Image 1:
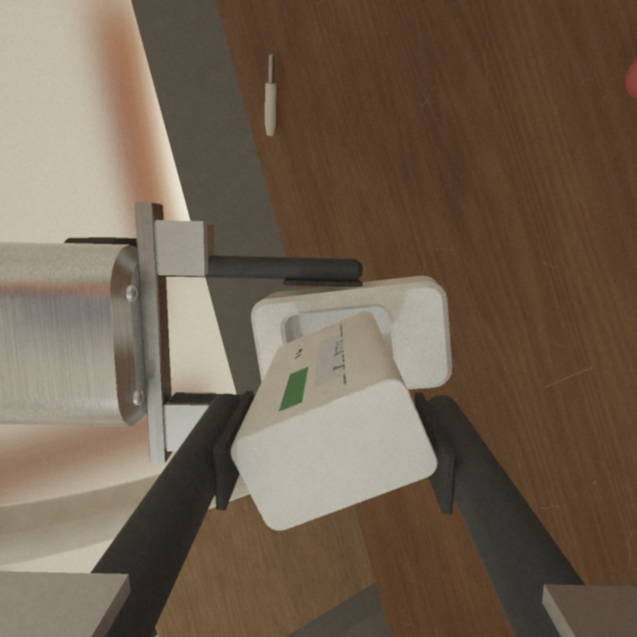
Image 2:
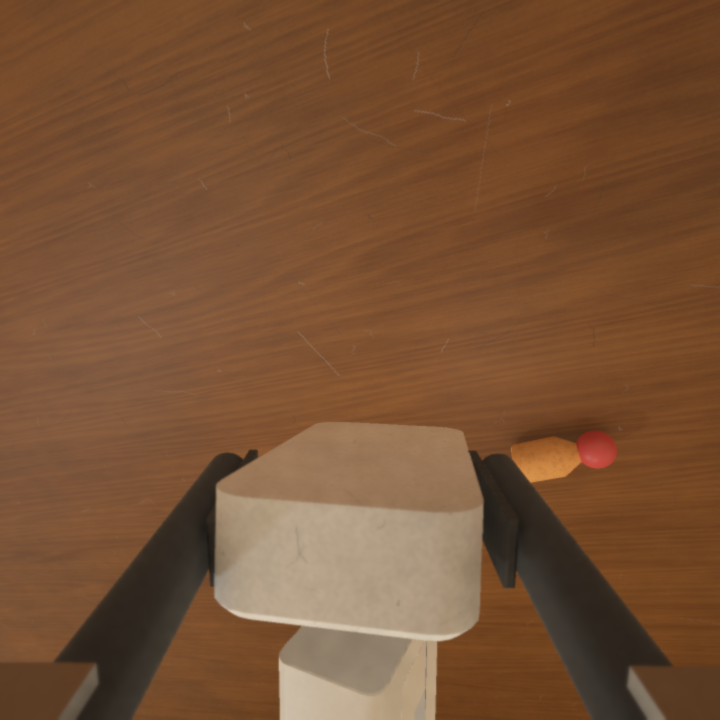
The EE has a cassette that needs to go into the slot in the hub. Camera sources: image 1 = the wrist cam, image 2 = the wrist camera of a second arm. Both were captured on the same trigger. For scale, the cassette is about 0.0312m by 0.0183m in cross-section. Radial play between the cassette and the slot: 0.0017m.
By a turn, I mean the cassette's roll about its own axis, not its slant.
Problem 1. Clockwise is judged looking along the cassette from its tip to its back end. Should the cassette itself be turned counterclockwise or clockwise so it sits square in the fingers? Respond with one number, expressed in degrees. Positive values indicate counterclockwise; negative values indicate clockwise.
24
